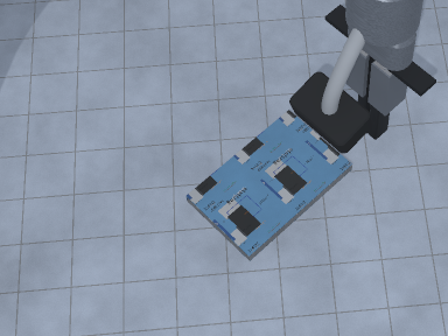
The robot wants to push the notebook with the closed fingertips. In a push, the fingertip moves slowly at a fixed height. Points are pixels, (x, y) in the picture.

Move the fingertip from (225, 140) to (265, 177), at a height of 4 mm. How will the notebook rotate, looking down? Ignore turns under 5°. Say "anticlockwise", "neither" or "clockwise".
neither
